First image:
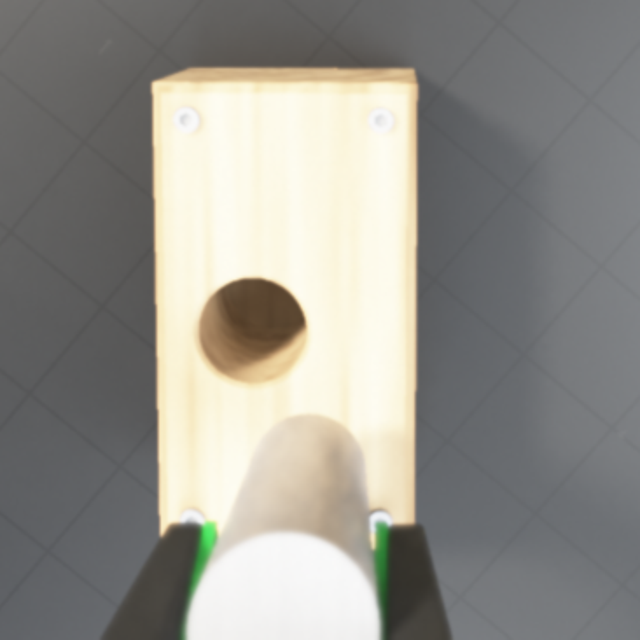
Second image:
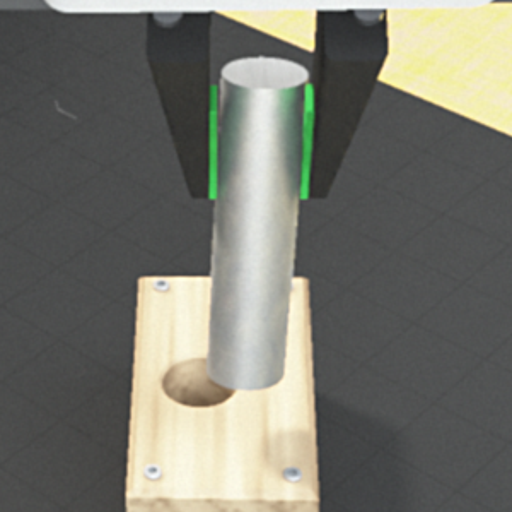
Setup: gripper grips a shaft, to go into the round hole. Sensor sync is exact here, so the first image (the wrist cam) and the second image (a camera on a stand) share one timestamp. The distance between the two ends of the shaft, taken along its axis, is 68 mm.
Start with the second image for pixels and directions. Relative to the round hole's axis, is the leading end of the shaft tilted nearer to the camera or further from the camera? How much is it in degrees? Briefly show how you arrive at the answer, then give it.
Leading end at (245, 370)
50 mm back along its center line: (259, 157)
If it were straight, that would be at (249, 180)
The difference has a component of 27.4 px further from the camera
At about 2.89 px/mm, that's 27.4 / 2.89 = 9.5 mm
Its rear end leans asin(9.5 / 50) = 11° that way, so its leading end points nearer to the camera
=> nearer, 11°

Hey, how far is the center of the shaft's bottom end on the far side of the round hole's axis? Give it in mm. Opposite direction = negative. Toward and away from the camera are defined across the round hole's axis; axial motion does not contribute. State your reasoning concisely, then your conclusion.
The second image: leading end at (245, 370), round hole at (199, 380)
The first image: leading end at (308, 472), round hole at (252, 331)
Let g be the gap along the axis, d the offset away from the second image's camera, and s the offset to the right in the second image
s ≈ 10.0 mm
In the second image it looks 2.1 mm out along the axis: 0.75 g + 0.66 d - 0.01 s = 2.1
In the first image it looks 15.4 mm out along the axis: 0.3 g - 0.88 d - 0.37 s = 15.4
Solving: g = 16.9 mm, d = -15.9 mm
=> -15.9

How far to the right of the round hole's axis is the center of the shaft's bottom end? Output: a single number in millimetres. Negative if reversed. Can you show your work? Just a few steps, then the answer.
Leading end at (245, 370), round hole at (199, 380)
Gap along the axis ≈ 17.1 mm
Pushed straight in, it lands at (244, 428)
Its miss has a component of 44.8 px to the right
Scale that way ≈ 4.46 px/mm
Offset = 44.8 / 4.46 = 10.0 mm
=> 10.0

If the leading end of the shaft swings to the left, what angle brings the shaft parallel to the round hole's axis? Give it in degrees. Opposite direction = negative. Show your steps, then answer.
Leading end at (245, 370)
50 mm back along its center line: (259, 157)
If it were straight, that would be at (249, 180)
The difference has a component of 10.1 px to the right
At about 5.03 px/mm, that's 10.1 / 5.03 = 2.0 mm
Its rear end leans asin(2.0 / 50) = 2° that way, so its leading end points to the left
=> -2
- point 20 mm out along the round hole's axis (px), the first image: (235, 371)
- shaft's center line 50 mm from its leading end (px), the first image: (292, 572)
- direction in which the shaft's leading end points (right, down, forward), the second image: [0.01, 0.87, 0.50]
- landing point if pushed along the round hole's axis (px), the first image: (316, 429)
